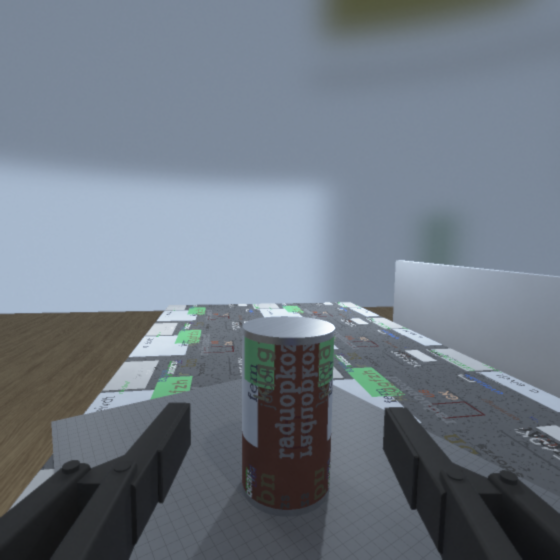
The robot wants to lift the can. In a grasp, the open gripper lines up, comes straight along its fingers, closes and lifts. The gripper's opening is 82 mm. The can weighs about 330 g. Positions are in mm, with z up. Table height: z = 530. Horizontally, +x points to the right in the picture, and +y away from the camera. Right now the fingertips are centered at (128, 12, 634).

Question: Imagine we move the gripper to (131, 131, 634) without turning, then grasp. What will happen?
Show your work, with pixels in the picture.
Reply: Open fingertips: (232, 344) and (341, 346)
Their height above the table: 104 mm
Way in: clear.
The fingers overlap it by 43 mm from their tips.
Width at the pads: 65 mm
Once gripped, the pads press on it head-on.
Weight: about 330 g
Center of mass: (286, 406)
The pads can hold that.
Answer: It's held firmly, and lifts cleanly.
